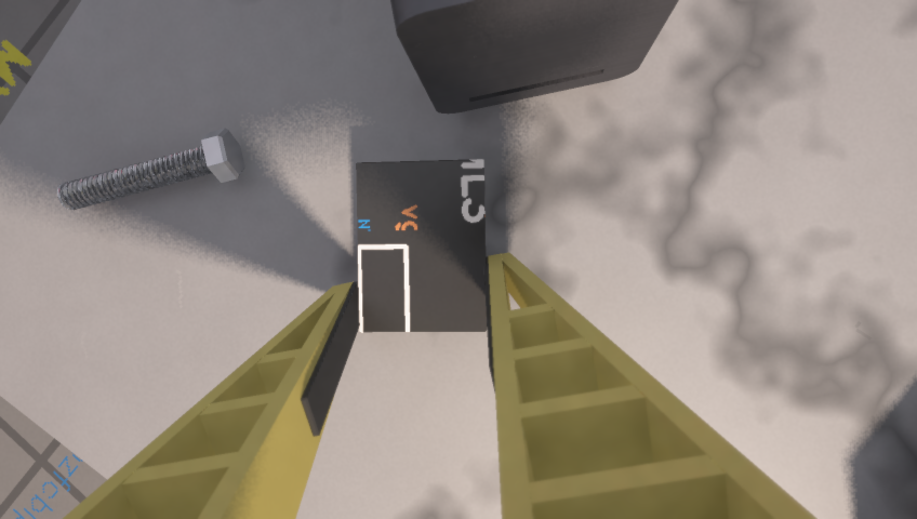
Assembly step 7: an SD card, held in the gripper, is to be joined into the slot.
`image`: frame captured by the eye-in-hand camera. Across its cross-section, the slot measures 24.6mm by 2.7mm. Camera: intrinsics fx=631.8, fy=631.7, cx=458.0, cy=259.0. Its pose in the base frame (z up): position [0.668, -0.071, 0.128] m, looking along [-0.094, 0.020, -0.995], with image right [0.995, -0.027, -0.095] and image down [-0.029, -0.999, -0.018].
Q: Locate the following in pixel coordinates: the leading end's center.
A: [420, 161]
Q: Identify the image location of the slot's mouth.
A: [535, 85]
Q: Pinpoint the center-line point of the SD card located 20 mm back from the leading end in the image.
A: [422, 267]
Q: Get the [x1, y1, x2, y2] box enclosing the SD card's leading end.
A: [355, 158, 484, 163]
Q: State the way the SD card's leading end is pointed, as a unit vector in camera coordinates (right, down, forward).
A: [-0.02, -1.00, -0.04]
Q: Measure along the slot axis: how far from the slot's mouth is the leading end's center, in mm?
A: 9 mm
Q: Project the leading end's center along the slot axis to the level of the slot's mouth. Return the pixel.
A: [411, 115]
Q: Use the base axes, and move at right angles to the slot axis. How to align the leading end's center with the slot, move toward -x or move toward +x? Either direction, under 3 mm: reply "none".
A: +x
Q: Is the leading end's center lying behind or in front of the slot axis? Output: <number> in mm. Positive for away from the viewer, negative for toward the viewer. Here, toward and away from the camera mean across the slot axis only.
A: 2
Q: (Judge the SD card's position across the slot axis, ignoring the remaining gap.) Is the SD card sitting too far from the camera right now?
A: Yes
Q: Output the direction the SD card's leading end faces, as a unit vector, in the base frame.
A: [0.01, 1.00, 0.06]
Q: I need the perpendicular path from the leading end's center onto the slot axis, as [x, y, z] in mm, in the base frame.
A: [23.2, 3.7, 1.8]
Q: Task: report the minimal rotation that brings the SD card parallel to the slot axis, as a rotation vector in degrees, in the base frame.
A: [-3, -1, 10]
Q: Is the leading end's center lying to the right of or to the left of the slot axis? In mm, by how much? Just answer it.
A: 24 mm left
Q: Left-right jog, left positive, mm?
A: -24 mm
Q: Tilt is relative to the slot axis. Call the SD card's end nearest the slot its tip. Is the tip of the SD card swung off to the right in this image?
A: Yes.
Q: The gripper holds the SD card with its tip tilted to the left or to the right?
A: The tip is tilted to the right.
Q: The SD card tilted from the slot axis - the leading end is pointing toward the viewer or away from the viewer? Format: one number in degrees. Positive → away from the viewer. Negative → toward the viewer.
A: -3
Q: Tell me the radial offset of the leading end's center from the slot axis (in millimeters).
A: 24
